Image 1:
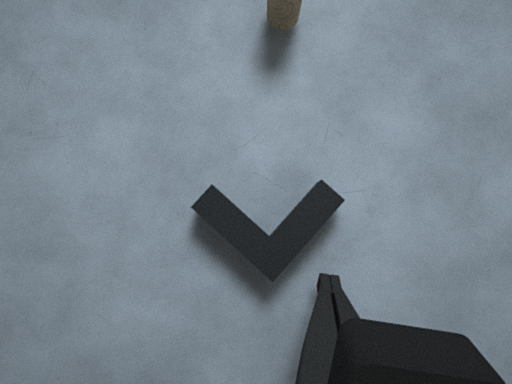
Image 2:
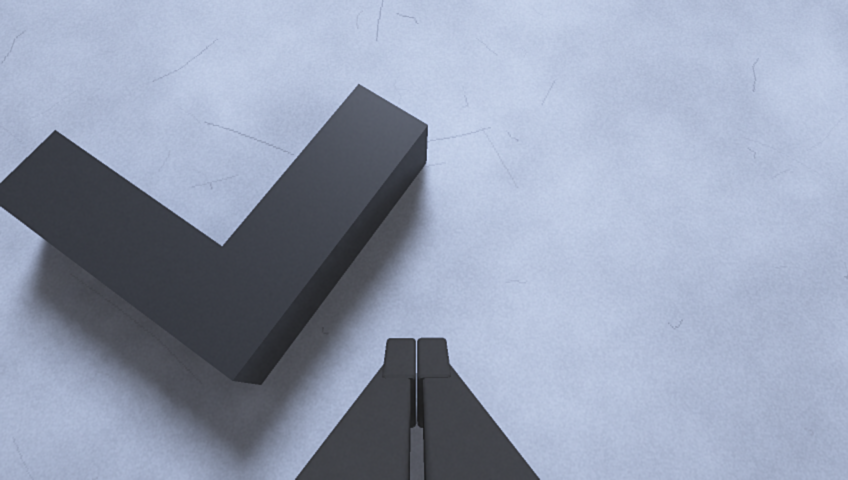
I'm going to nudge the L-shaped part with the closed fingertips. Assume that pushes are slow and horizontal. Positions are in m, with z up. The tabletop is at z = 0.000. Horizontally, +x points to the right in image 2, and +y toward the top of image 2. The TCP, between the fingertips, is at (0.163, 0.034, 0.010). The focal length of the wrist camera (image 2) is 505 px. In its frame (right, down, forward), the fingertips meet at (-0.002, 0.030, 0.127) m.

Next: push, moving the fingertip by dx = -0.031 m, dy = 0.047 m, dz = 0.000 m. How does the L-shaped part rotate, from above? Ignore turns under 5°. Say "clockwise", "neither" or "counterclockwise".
counterclockwise

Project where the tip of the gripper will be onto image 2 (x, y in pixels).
(304, 190)

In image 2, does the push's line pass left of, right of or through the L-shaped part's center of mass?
Right of it
